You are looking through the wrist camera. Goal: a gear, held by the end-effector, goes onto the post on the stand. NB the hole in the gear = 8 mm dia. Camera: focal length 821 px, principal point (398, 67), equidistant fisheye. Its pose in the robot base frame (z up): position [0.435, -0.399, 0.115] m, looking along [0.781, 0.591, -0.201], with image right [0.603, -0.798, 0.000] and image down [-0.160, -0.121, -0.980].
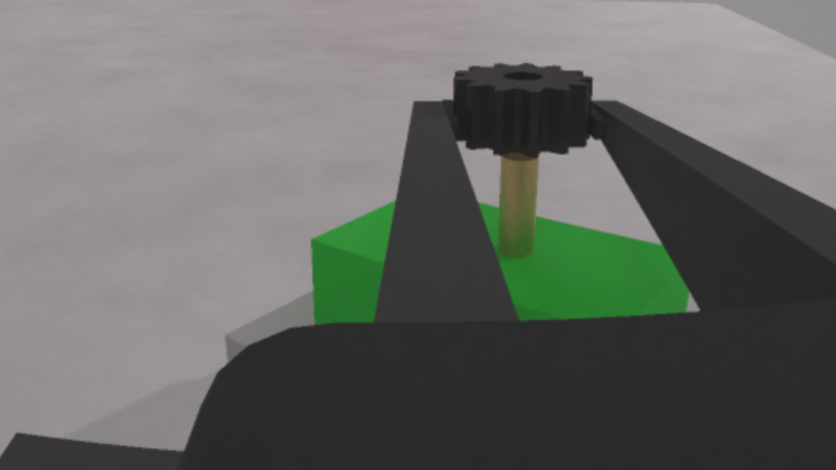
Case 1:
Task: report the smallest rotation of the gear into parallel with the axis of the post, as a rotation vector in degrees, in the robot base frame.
[0, 0, 0]
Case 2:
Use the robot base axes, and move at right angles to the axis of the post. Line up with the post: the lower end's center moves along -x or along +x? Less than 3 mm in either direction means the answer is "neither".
neither
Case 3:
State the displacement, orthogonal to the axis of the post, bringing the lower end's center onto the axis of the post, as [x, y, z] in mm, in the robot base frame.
[0.0, 0.1, 0.0]
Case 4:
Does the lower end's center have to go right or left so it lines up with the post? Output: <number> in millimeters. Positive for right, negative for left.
-0.1
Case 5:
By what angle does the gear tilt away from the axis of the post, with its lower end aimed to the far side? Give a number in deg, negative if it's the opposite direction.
0
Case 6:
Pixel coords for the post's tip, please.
(520, 155)
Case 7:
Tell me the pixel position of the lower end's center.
(521, 136)
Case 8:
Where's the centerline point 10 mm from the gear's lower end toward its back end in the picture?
(522, 87)
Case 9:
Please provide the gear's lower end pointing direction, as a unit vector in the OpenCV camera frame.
[0.00, 0.98, 0.20]
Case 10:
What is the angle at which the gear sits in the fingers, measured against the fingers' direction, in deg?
90
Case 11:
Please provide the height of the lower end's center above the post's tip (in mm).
3.9
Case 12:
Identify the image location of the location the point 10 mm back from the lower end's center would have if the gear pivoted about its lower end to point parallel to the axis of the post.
(522, 87)
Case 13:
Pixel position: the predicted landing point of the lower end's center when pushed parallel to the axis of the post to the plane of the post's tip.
(520, 155)
